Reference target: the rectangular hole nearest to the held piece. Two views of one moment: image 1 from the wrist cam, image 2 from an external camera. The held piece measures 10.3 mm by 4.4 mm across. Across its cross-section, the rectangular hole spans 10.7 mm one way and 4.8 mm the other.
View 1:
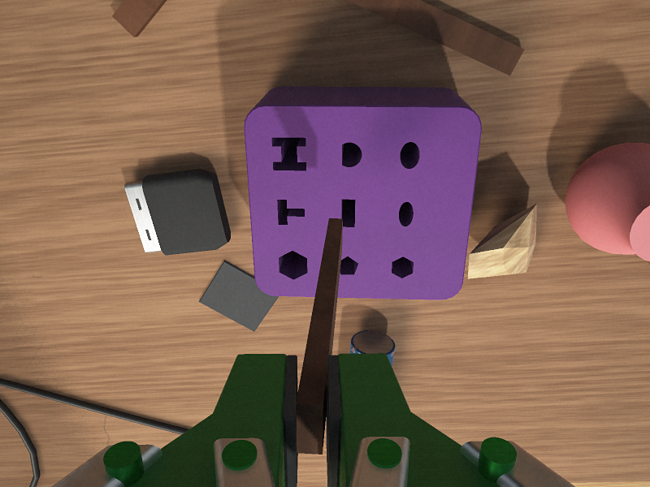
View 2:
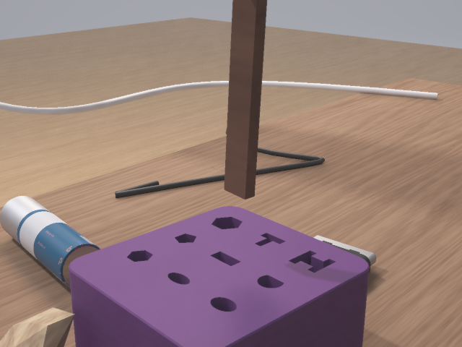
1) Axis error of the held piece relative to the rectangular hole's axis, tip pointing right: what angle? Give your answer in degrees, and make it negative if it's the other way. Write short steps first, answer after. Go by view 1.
Tip at [335, 233]
50 mm back along its center line: [325, 311]
If it were straight, that would be at [327, 320]
The difference has a component of 3.1 px left
At about 4.29 px/mm, that's 3.1 / 4.29 = 0.7 mm
Its back end leans asin(0.7 / 50) = 1° that way, so its tip points right
Final answer: 1
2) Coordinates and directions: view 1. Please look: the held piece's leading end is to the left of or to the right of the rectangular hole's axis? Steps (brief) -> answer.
Tip at [335, 233], rectangular hole at [348, 213]
Gap along the axis ≈ 24.2 mm
Pushed straight in, it lands at [338, 206]
Its miss has a component of 10.7 px left
Scale that way ≈ 2.77 px/mm
Offset = 10.7 / 2.77 = 3.9 mm
Final answer: left
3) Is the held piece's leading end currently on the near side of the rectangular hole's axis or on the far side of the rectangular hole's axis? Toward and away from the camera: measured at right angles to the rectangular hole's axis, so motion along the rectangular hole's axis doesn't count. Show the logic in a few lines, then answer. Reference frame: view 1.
View 1: tip at [335, 233], rectangular hole at [348, 213]
View 2: tip at [239, 193], rectangular hole at [225, 258]
Let g be the gap along the axis, d the offset away from view 1's camera, and s the offset to the right in view 1
s ≈ -3.8 mm
In view 1 it looks 6.6 mm out along the axis: 0.37 g + 0.93 d + 0.03 s = 6.6
In view 2 it looks 21.8 mm out along the axis: 0.89 g + 0.35 d - 0.29 s = 21.8
Solving: g = 24.2 mm, d = -2.4 mm
Final answer: near side
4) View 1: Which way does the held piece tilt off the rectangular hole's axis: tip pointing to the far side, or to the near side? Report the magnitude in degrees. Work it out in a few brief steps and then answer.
If it were straight, the held piece would be seen about 24° from end-on
It's seen about 21° from end-on
Its back end leans 24 - 21 = 3° to the near side, so its tip points to the far side
Final answer: far side, 3°
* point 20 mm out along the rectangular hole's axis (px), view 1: [347, 236]
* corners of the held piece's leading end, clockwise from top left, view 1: [328, 218], [343, 218], [342, 248], [328, 248]
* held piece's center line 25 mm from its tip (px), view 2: [243, 121]
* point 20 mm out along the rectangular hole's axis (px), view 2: [225, 205]
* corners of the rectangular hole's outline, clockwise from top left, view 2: [209, 255], [220, 251], [241, 261], [230, 266]
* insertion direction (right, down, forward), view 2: [-0.01, 0.94, 0.34]
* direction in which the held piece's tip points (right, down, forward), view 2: [-0.04, 0.93, 0.36]
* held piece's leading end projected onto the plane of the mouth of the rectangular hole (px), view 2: [238, 257]
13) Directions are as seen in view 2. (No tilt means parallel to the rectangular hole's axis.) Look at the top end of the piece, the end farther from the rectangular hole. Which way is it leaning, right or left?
Right
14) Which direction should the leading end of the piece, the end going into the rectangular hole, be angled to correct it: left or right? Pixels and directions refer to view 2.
right
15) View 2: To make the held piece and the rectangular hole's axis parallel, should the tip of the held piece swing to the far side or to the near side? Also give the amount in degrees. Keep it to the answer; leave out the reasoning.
near side, 1°
